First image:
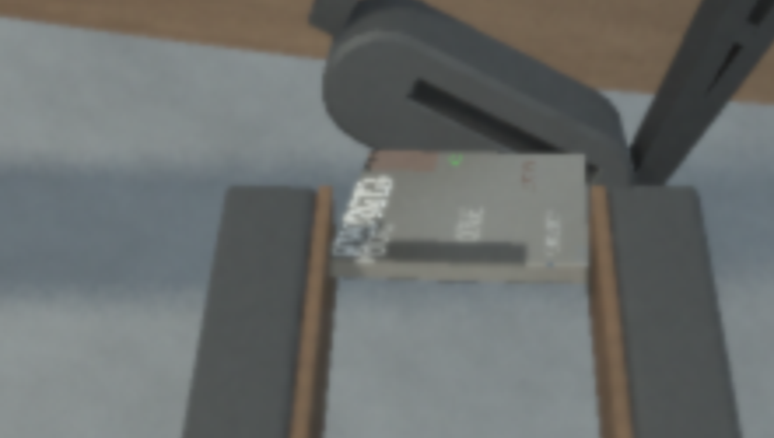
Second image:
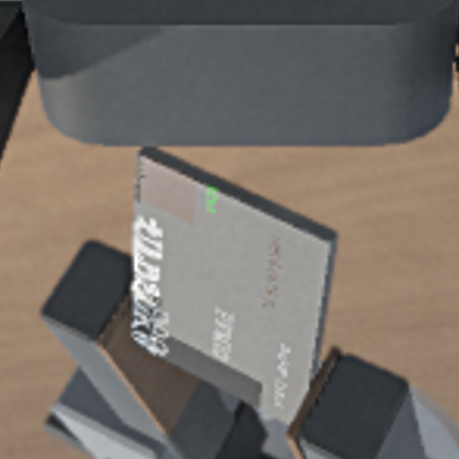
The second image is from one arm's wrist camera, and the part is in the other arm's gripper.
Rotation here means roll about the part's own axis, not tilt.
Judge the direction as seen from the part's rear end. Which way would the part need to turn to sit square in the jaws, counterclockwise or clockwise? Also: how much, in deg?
0 degrees
